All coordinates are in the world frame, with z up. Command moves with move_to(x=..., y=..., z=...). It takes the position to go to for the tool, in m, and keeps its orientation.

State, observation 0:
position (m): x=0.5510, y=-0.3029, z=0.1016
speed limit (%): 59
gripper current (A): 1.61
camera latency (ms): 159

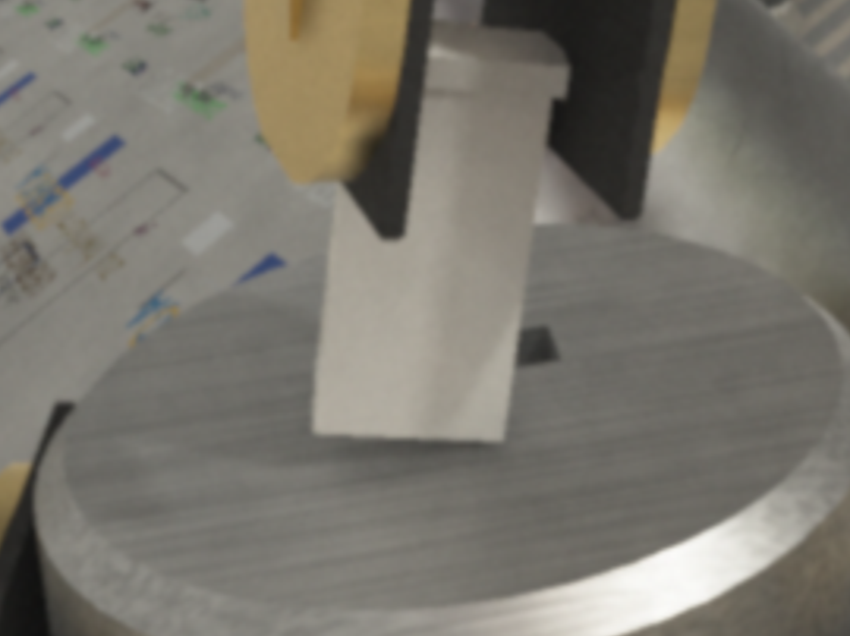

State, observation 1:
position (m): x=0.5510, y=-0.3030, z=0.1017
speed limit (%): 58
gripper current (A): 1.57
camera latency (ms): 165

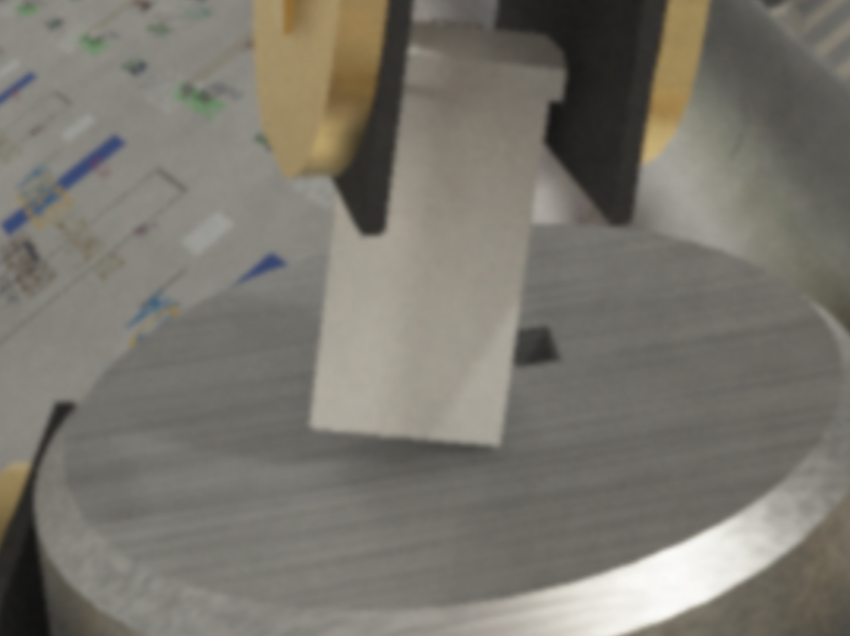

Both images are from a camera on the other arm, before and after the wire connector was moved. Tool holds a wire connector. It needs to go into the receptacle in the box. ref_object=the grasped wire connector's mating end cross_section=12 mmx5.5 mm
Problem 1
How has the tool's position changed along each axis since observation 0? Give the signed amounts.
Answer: x=0.0000, y=-0.0001, z=0.0001

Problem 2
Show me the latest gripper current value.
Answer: 1.57 A
